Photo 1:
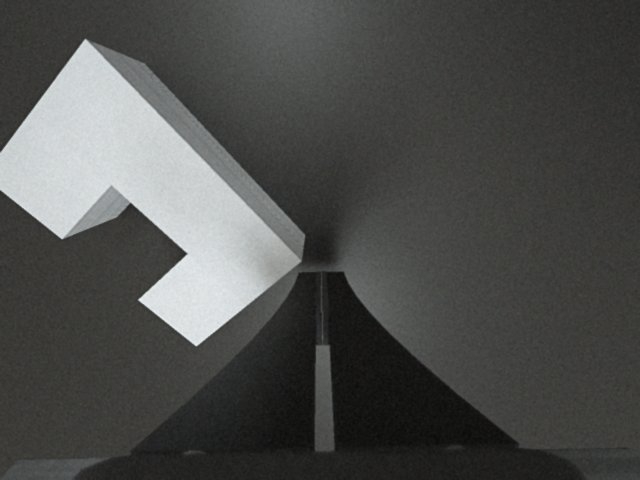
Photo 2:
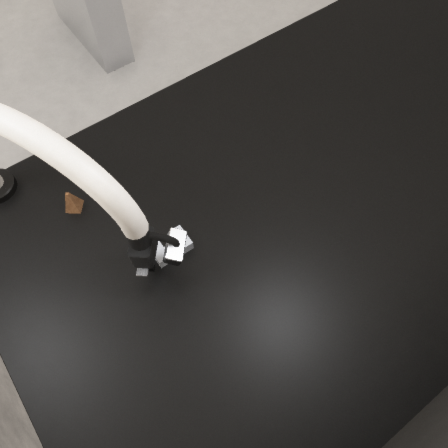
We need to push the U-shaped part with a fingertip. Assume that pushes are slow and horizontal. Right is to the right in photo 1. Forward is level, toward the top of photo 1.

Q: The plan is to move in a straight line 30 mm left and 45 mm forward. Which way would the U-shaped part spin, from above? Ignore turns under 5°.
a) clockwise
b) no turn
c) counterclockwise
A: c
